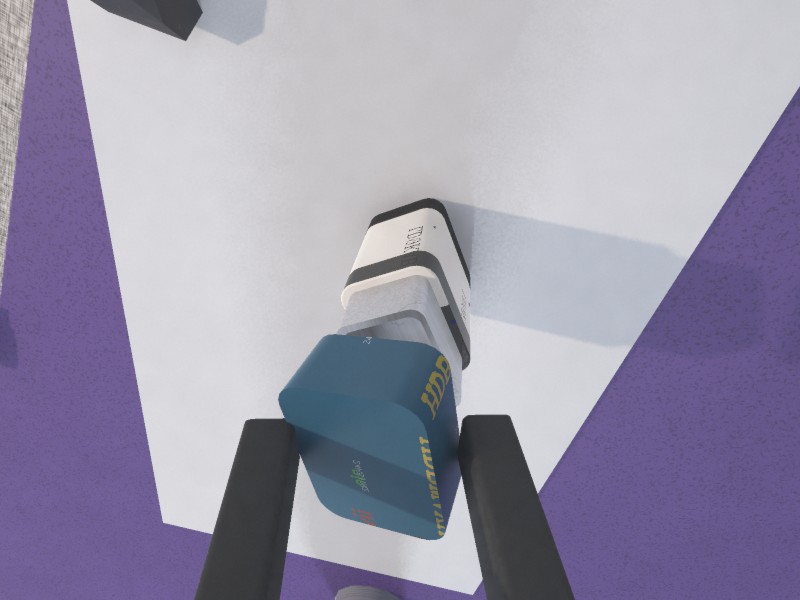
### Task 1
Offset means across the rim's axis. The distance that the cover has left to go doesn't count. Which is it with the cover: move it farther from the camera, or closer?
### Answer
Move it farther from the camera, 11.7 mm.
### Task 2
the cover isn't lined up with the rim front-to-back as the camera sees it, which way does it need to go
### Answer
back, away from the camera
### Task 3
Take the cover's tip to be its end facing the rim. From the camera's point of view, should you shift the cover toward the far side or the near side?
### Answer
The far side
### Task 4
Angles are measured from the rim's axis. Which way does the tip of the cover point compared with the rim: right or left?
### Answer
Right
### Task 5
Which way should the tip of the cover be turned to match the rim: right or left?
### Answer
Left
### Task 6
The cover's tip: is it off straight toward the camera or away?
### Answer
Toward, by 3°.
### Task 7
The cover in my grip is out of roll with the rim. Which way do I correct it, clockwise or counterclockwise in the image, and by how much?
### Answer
Counterclockwise, by 13°.
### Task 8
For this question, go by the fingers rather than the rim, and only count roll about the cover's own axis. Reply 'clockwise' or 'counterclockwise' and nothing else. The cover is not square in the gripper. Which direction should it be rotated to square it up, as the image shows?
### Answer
clockwise
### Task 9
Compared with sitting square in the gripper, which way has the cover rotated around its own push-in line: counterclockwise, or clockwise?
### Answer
It has rotated counterclockwise, by 12 degrees.
